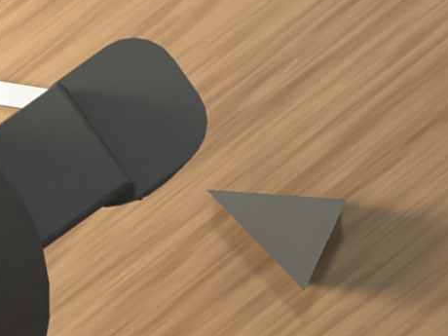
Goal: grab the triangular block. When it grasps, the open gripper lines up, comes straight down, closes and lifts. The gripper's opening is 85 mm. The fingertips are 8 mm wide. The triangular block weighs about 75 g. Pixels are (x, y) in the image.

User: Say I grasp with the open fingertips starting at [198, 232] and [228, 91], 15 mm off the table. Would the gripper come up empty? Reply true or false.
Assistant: true
